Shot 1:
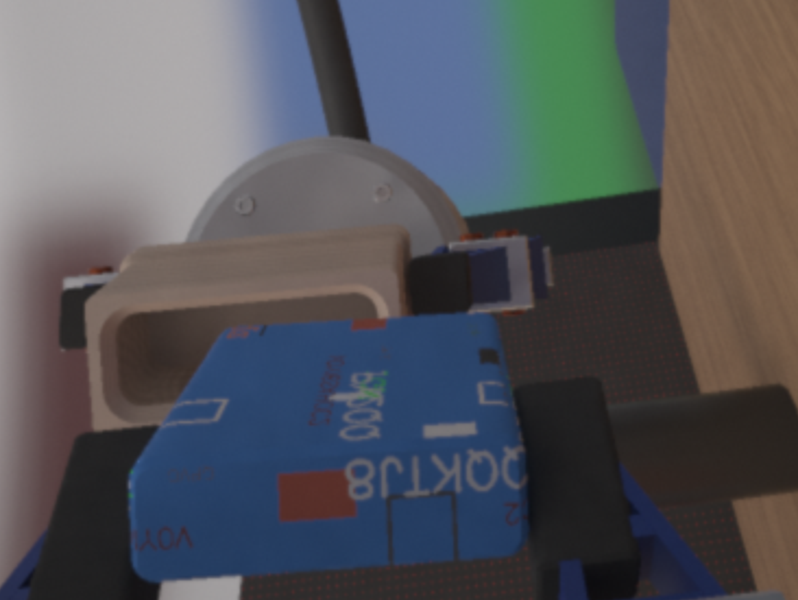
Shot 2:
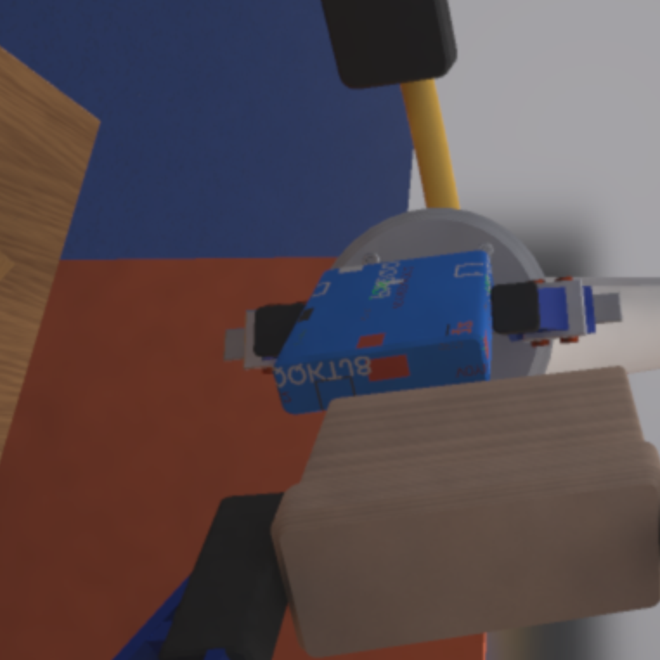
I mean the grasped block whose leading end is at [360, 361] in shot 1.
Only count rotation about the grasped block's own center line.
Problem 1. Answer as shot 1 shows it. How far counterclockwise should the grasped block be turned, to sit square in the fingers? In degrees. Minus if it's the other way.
3

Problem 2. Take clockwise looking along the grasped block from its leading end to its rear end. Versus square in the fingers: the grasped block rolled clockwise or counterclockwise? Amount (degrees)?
counterclockwise, 3°

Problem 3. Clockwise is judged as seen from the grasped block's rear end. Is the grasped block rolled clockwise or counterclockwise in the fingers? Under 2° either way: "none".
clockwise
